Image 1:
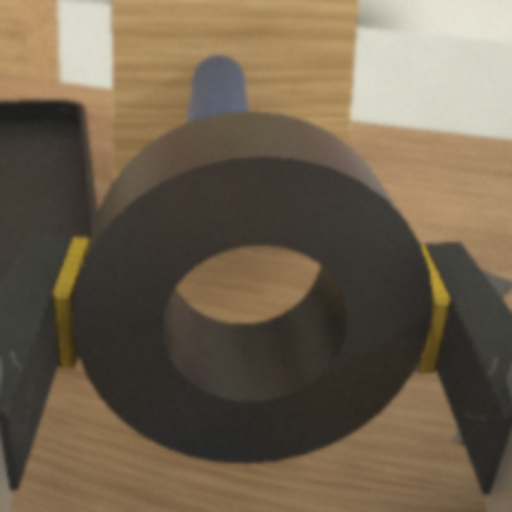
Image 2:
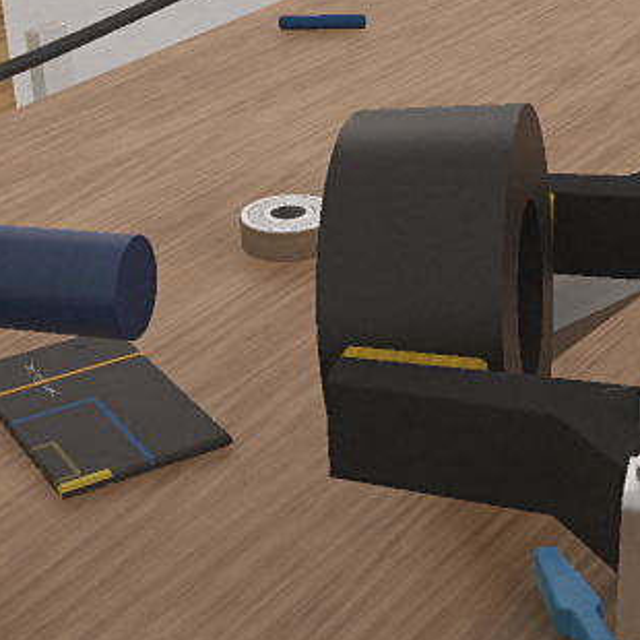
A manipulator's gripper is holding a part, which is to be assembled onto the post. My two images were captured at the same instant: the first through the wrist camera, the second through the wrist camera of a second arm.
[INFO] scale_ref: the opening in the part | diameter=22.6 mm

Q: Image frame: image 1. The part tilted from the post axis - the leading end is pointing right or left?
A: left

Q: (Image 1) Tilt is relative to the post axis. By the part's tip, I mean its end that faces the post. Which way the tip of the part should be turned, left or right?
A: It should be turned to the right.

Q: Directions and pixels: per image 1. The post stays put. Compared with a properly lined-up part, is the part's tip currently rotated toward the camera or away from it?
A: The tip is rotated 4° away from the camera.

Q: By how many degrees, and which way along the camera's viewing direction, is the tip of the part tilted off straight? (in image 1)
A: 4° away from the camera

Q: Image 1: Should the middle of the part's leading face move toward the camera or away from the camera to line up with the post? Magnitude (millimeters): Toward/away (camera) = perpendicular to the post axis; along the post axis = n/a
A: toward, 0.6 mm

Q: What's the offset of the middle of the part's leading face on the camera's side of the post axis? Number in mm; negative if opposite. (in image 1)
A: -0.6

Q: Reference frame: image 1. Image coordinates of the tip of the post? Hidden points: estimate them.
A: [216, 177]

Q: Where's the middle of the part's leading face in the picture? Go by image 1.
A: [245, 257]

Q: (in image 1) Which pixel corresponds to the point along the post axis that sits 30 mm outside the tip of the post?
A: [214, 260]

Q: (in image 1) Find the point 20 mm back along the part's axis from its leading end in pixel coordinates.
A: [255, 327]

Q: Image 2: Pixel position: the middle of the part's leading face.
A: [364, 293]

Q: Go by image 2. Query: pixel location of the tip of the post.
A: [136, 288]

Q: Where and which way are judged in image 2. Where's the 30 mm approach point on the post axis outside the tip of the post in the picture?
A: [368, 307]

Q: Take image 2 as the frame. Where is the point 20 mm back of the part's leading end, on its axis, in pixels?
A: [529, 293]

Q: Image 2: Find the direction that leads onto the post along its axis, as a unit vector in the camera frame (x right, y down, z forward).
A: [-0.94, -0.08, 0.33]

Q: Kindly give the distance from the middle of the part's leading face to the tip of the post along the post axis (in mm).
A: 28.3 mm

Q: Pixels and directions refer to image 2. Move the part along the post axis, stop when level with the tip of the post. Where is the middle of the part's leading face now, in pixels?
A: [150, 276]

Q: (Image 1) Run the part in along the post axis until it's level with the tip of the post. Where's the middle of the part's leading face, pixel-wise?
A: [241, 179]
